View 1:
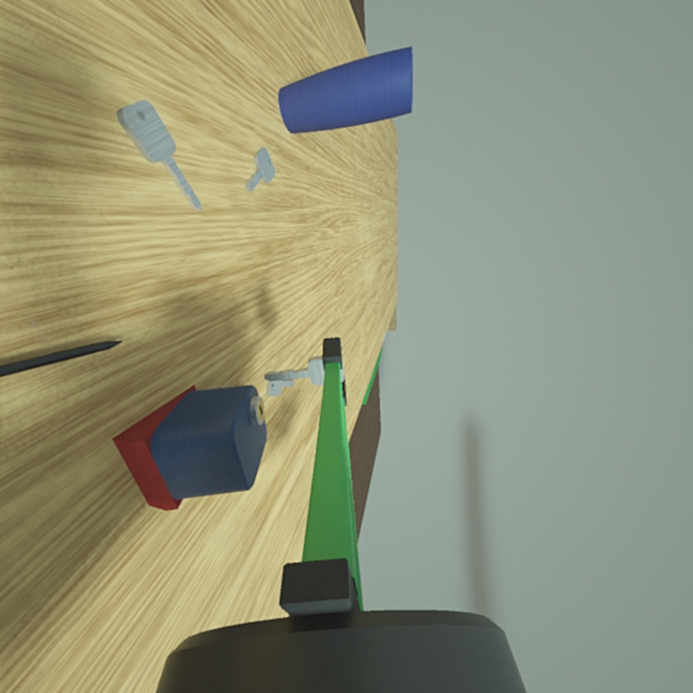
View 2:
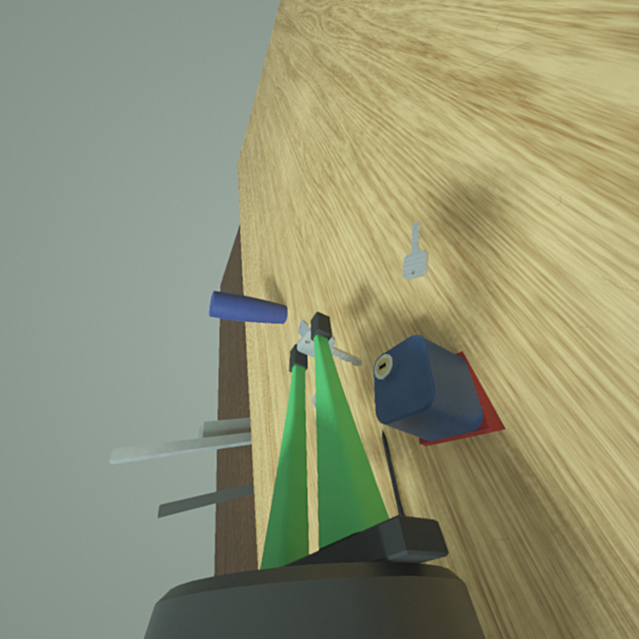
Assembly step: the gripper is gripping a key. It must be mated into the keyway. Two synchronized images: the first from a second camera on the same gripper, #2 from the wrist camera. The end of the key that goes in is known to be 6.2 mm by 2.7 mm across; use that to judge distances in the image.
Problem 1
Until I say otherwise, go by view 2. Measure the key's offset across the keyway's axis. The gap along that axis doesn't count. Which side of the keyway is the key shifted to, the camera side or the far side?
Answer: The far side, 19.3 mm.
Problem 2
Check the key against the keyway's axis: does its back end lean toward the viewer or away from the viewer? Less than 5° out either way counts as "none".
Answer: none
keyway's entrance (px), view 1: [260, 410]
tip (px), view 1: [264, 376]
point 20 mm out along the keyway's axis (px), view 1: [294, 406]
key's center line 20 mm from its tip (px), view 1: [297, 373]
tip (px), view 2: [361, 363]
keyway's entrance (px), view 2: [382, 366]
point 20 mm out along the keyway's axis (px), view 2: [357, 354]
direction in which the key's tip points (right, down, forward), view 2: [0.86, 0.42, 0.30]
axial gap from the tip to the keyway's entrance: 3.9 mm
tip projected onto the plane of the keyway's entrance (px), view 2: [365, 365]
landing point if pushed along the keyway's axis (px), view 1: [258, 377]
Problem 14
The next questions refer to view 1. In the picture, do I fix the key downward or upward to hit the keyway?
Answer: Fix it downward in the picture.
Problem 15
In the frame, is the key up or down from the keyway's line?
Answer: It's up from the line in the frame.
